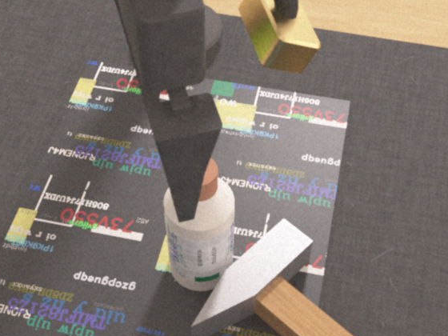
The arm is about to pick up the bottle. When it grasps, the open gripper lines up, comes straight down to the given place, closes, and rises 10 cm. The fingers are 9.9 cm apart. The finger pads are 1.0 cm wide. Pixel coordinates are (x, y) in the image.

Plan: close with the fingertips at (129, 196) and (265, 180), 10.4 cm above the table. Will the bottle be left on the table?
No.
